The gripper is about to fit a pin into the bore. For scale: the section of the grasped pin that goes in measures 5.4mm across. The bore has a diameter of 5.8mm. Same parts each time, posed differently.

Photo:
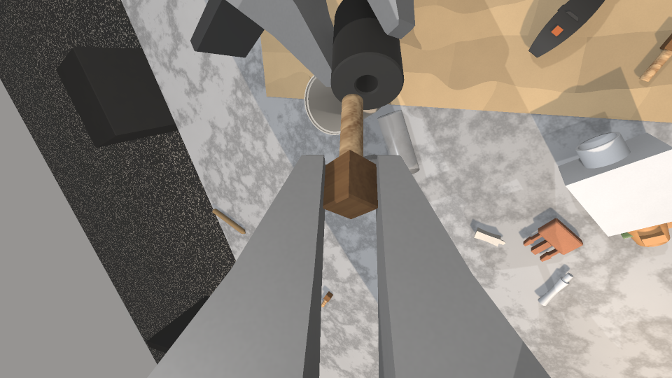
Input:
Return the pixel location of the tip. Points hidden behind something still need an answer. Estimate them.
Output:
(352, 102)

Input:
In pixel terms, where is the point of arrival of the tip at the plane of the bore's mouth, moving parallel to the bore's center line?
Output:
(352, 85)

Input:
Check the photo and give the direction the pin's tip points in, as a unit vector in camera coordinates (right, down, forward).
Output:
[0.04, -0.87, 0.50]

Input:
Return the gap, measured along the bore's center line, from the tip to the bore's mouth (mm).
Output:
6 mm

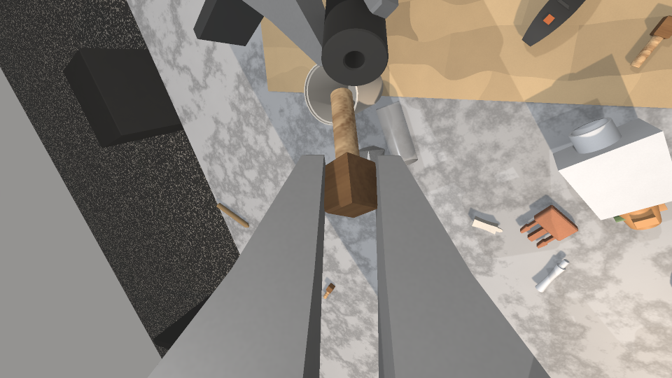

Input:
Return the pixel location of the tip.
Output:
(341, 95)

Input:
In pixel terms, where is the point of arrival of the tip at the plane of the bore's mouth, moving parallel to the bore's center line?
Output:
(342, 49)

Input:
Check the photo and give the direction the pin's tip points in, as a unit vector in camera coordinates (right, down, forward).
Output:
[-0.08, -0.92, 0.39]

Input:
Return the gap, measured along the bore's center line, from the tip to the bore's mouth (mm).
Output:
17 mm

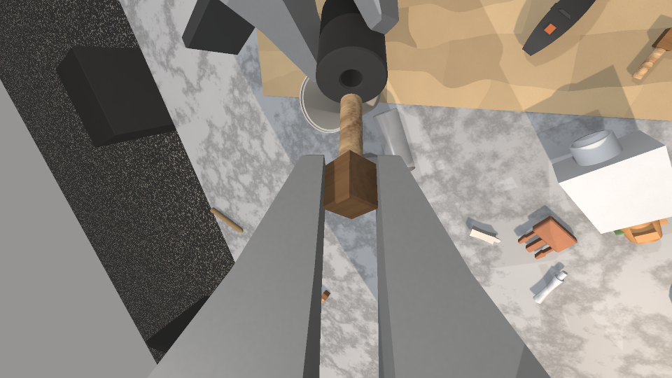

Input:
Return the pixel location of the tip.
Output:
(351, 101)

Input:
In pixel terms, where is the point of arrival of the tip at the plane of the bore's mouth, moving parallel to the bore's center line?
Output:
(351, 79)

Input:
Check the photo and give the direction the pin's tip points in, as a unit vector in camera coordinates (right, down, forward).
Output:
[0.03, -0.87, 0.50]

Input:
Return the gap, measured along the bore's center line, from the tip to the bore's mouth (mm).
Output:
8 mm

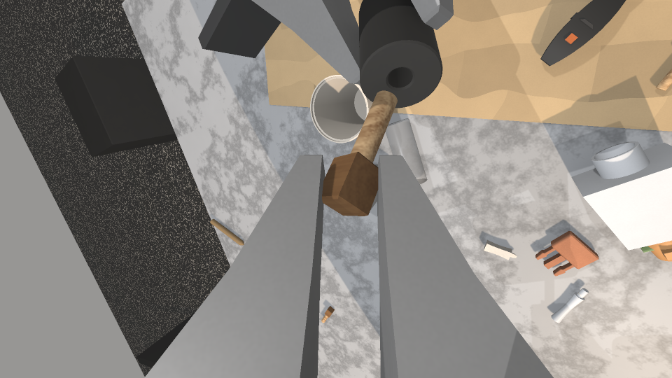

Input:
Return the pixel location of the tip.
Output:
(386, 98)

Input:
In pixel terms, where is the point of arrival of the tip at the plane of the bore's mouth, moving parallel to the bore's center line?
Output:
(386, 92)

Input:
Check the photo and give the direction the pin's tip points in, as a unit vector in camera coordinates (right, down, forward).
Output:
[0.38, -0.86, 0.34]

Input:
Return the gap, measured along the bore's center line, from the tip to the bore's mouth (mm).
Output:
2 mm
